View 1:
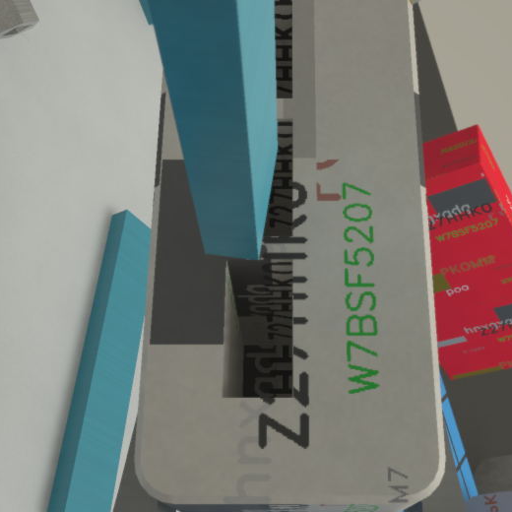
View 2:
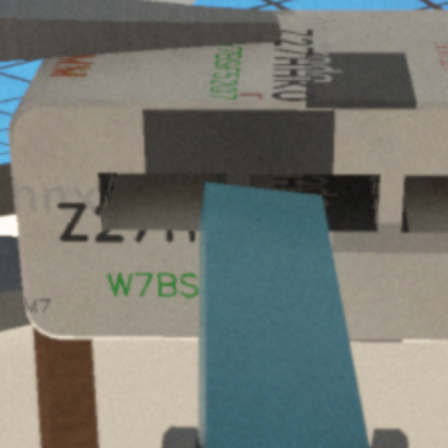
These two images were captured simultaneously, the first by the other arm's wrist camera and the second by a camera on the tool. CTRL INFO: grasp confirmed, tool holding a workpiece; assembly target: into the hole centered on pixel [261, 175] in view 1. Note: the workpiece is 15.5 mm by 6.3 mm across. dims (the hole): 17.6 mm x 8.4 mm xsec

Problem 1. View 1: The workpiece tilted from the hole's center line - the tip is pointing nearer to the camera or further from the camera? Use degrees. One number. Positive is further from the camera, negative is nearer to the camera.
-3
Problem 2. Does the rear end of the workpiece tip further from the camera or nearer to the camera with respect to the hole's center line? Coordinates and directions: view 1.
Further
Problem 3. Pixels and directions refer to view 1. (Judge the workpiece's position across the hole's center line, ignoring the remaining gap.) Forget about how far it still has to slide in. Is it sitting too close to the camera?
Yes
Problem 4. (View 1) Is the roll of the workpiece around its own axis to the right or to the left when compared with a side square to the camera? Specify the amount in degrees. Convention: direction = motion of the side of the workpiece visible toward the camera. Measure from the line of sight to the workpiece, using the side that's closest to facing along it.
15 degrees left
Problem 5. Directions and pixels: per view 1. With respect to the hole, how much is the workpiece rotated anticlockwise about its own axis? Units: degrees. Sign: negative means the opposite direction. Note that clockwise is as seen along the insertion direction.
-8
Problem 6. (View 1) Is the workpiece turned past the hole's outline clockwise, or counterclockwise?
clockwise
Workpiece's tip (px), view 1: (242, 199)
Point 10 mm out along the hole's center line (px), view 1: (258, 135)
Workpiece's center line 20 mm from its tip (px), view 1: (231, 94)
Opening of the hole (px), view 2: (314, 203)
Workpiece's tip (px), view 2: (260, 211)
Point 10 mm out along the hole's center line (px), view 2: (315, 232)
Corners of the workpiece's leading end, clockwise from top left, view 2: (205, 182), (321, 195), (314, 239), (199, 226)
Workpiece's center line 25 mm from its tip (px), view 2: (267, 293)
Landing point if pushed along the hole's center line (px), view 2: (261, 190)
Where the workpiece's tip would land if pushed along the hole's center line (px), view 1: (245, 225)
